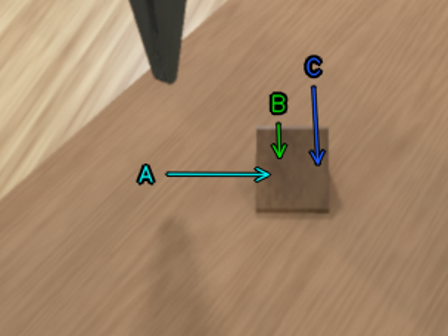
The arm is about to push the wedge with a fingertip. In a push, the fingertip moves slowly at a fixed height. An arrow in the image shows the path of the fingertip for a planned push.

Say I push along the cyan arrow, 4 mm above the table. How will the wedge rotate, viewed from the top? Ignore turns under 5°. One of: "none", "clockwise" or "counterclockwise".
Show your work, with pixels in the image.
The push goes from (167, 174) to (268, 174).
In the image, it goes mostly right.
The center of mass is at (292, 168). Projected to the push's height, it's at (291, 174).
The push's line passes through the center of mass.
Pushing right, through the center of mass, slides it with almost no turn.
Answer: none
